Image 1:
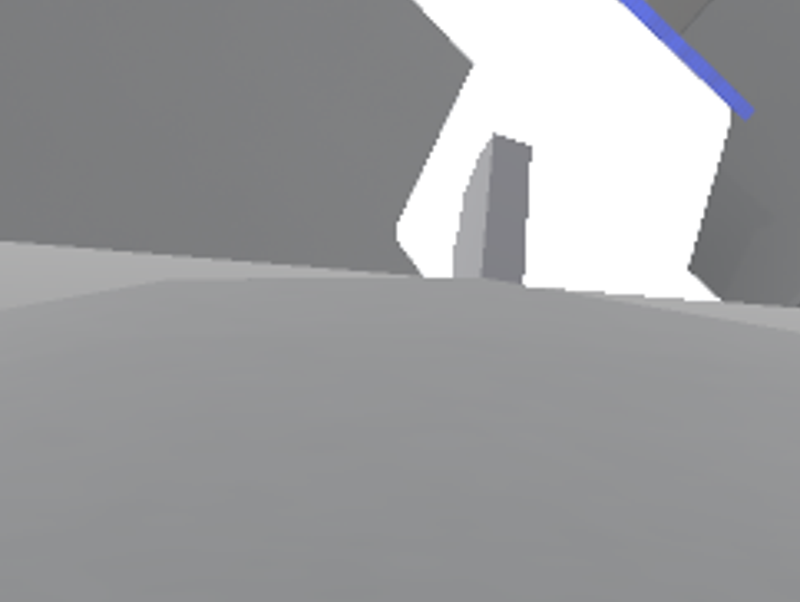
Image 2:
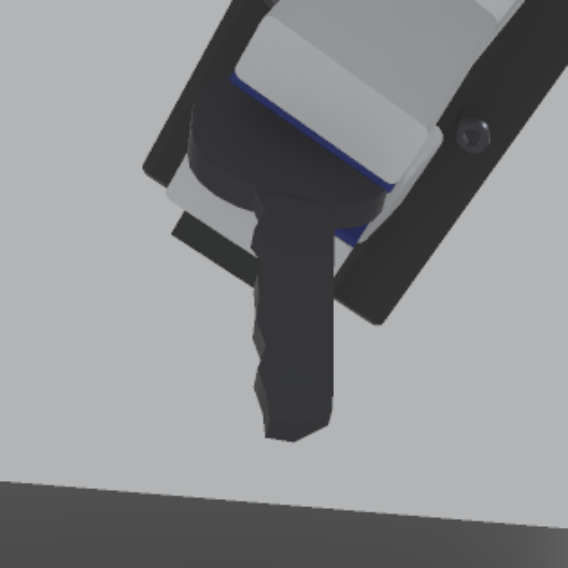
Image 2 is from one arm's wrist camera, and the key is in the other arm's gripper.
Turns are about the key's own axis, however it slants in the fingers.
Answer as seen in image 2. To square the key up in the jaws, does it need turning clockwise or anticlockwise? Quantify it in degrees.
15.6° clockwise
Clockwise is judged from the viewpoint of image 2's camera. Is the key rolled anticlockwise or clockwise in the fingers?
Anticlockwise
